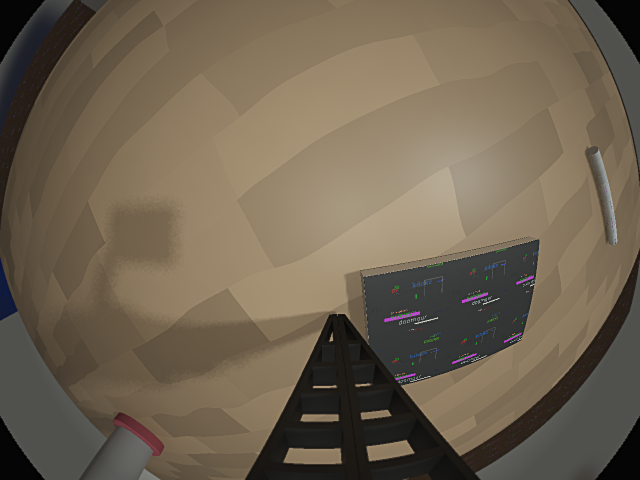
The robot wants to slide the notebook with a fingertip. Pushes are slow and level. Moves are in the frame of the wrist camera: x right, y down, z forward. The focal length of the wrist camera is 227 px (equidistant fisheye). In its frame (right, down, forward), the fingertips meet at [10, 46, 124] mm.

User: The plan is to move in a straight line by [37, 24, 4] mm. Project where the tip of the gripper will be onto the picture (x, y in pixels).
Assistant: [392, 350]

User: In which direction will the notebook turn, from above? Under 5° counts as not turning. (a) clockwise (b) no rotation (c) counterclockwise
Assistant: c

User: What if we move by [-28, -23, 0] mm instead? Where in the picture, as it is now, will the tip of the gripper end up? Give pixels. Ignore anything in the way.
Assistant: [287, 282]

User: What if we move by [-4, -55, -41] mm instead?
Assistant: [336, 215]

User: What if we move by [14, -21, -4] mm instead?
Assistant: [363, 286]
